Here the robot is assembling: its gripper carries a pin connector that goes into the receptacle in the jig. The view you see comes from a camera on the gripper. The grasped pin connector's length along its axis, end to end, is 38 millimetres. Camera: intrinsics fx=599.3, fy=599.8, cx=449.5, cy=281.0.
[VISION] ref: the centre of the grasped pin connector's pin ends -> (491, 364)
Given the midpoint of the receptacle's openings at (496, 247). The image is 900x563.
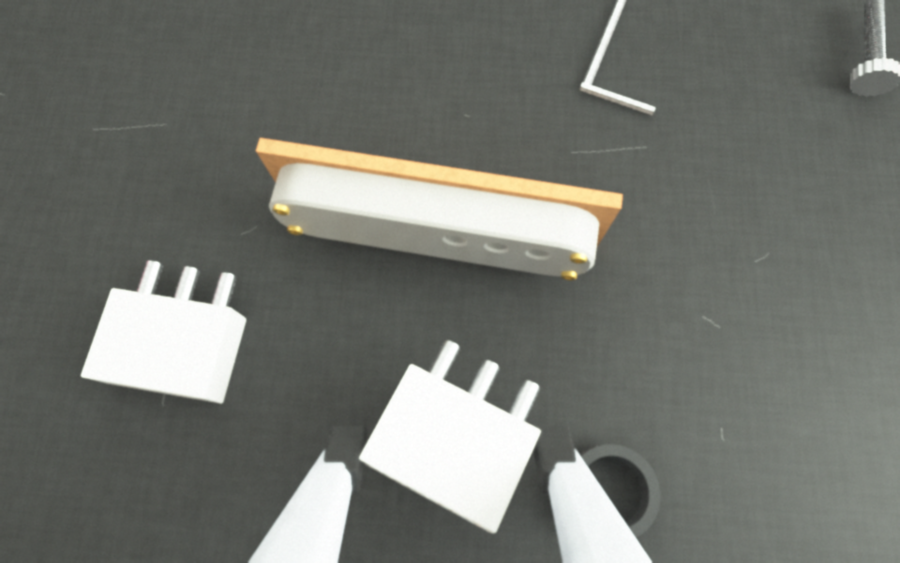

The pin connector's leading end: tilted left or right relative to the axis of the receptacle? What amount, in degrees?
Right, 17 degrees
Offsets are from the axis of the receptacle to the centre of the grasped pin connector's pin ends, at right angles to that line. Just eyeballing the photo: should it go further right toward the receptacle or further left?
It should go further left.
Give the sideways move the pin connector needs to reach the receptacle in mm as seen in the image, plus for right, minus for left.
-3.8 mm
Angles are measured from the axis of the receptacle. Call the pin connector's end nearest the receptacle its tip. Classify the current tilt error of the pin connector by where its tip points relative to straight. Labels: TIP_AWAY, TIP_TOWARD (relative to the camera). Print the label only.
TIP_AWAY
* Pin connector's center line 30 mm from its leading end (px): (440, 466)
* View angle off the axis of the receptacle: 69 degrees
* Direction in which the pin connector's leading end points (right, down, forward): [0.45, -0.82, 0.34]
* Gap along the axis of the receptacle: 32.9 mm
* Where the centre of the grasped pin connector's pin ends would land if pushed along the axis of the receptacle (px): (509, 252)
